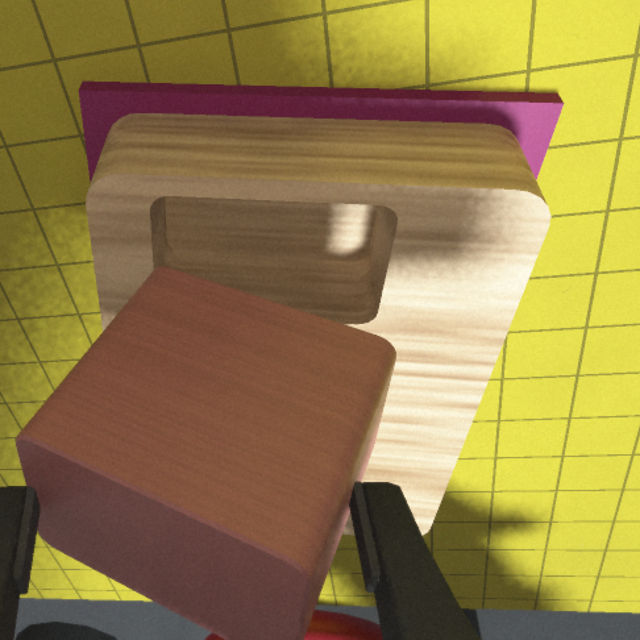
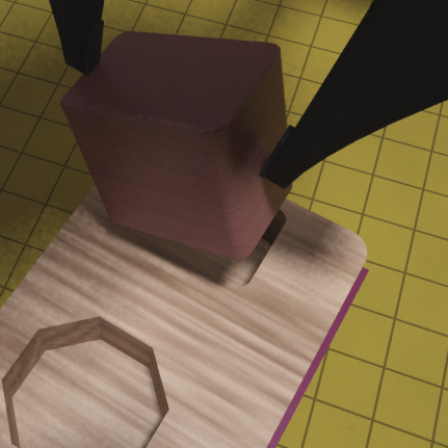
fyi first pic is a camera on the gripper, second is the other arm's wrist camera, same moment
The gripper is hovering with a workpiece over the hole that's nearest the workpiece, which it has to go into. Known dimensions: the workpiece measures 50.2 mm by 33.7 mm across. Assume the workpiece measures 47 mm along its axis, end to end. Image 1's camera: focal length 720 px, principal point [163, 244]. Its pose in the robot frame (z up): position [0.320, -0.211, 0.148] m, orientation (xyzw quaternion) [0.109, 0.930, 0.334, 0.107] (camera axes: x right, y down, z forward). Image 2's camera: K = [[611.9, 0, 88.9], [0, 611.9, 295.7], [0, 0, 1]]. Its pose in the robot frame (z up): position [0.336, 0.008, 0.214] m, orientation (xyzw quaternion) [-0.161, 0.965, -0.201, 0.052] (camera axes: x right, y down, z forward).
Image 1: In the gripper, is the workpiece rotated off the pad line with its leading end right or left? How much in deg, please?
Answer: 28° right
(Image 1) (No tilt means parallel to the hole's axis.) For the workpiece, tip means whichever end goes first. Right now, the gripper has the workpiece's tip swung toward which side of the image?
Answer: Right
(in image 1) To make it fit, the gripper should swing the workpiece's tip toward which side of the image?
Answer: Left
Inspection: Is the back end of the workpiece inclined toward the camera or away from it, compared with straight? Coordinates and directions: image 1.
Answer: The back end is inclined 3° toward the camera.
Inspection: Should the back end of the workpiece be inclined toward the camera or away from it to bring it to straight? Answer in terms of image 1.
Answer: The back end should be inclined 3° away from the camera.
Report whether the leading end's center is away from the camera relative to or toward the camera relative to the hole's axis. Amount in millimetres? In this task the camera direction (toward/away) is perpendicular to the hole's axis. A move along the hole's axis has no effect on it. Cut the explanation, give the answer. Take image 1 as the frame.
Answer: 7.8 mm away
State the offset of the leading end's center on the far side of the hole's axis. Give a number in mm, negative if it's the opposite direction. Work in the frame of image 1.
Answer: 7.8
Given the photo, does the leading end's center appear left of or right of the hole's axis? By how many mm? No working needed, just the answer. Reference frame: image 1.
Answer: 0.5 mm left
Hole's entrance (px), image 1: [267, 263]
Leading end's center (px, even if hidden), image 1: [262, 358]
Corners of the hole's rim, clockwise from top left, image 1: [148, 195], [401, 206], [375, 325], [156, 311]
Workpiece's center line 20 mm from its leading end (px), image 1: [222, 430]
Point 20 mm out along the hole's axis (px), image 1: [266, 330]
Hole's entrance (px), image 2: [201, 217]
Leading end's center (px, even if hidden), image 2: [197, 201]
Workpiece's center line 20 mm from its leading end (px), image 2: [184, 154]
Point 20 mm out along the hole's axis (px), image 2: [210, 185]
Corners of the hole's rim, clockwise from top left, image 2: [163, 152], [290, 214], [244, 291], [113, 220]
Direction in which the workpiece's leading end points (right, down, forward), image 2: [0.32, 0.57, 0.76]
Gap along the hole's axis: 20.3 mm
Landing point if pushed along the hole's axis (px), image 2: [190, 234]
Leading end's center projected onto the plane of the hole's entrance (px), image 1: [264, 289]
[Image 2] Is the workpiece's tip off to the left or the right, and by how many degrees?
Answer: The right, 19°
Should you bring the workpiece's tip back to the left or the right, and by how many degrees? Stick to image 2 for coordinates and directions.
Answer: The left, 19°
